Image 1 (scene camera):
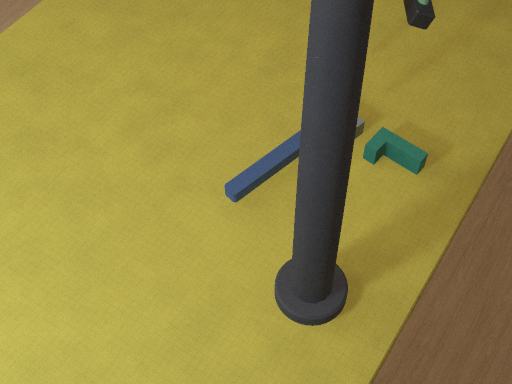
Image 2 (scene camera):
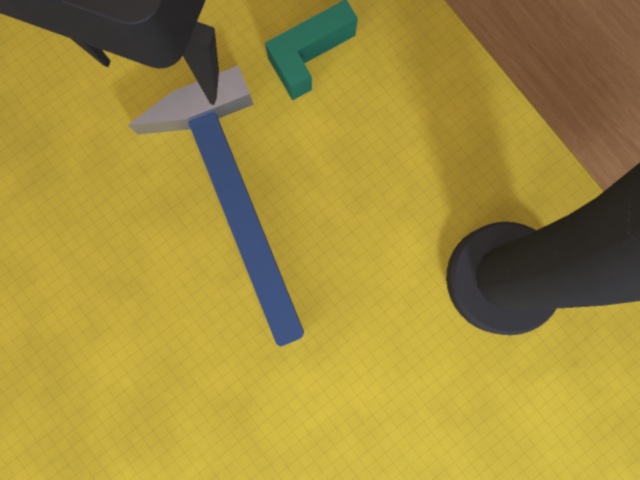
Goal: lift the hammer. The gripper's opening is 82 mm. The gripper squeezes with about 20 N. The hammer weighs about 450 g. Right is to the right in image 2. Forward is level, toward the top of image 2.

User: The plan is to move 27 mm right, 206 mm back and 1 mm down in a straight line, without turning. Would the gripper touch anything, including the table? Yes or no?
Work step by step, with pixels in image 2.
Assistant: Path of the gripper's tip: (160, 82) to (190, 363)
Height above the table: 57 mm to 56 mm
Nothing is in the way.
Answer: No
